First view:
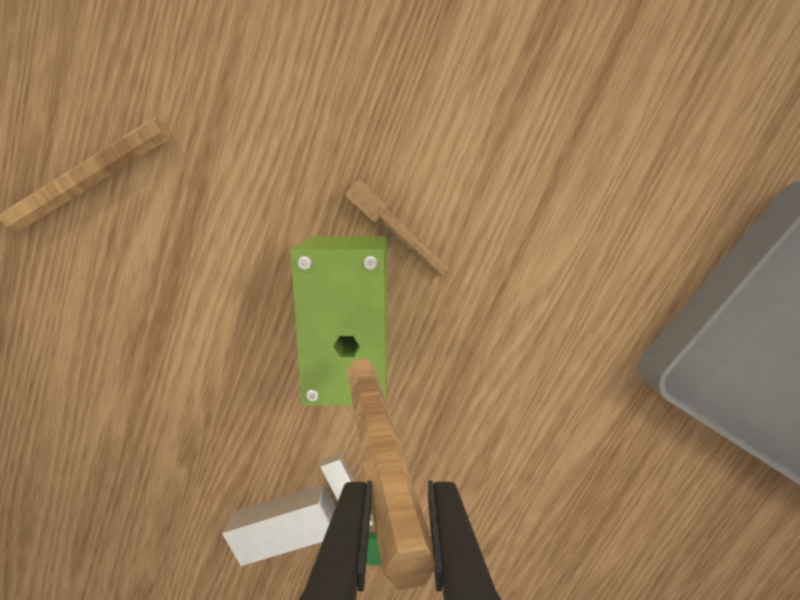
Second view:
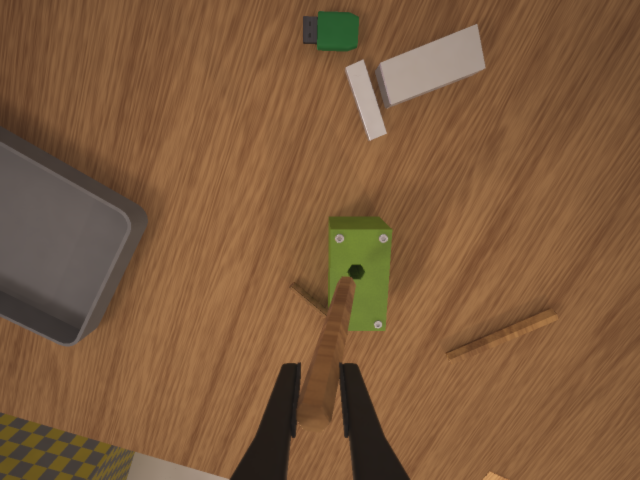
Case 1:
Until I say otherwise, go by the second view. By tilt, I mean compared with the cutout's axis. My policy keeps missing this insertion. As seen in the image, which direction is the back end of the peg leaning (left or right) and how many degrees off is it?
Left, 11 degrees
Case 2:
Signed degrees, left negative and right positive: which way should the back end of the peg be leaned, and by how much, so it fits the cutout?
+11°
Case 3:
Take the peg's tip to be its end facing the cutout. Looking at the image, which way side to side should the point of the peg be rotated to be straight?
Left
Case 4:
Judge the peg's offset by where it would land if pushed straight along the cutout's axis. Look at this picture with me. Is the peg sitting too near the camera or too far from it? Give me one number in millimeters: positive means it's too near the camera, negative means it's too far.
+3.2 mm
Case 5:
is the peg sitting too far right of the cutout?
no
